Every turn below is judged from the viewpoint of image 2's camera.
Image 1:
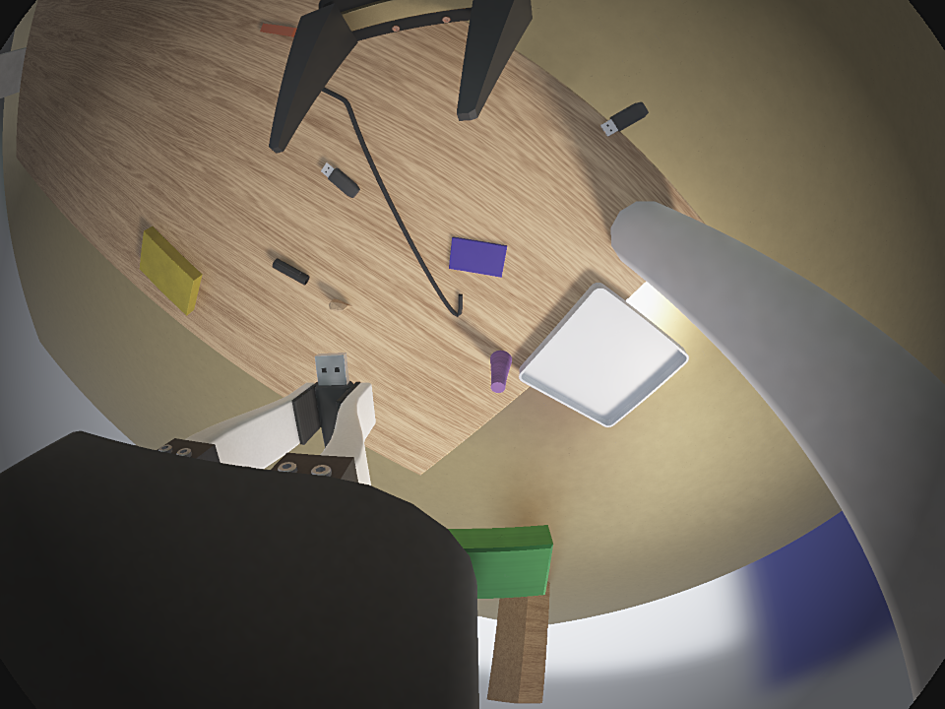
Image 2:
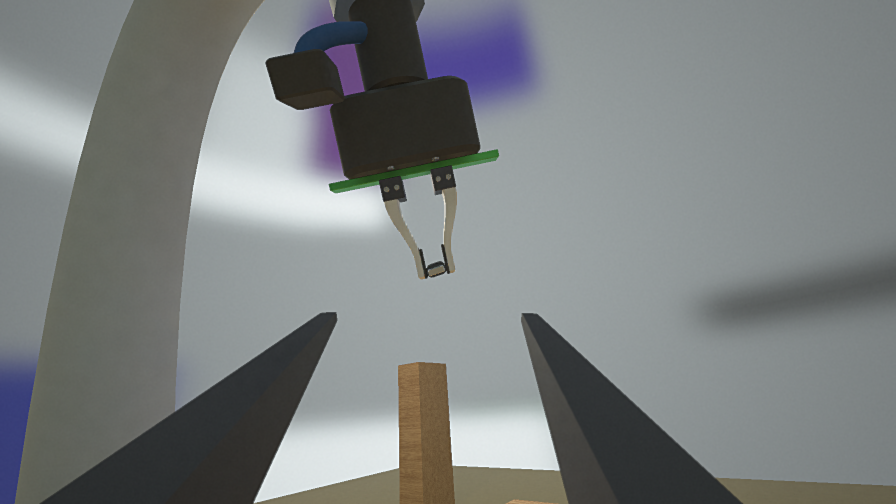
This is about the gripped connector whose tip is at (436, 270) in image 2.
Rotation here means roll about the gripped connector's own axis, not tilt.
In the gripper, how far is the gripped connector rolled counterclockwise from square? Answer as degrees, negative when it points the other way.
7

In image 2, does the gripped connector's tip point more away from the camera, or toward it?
toward
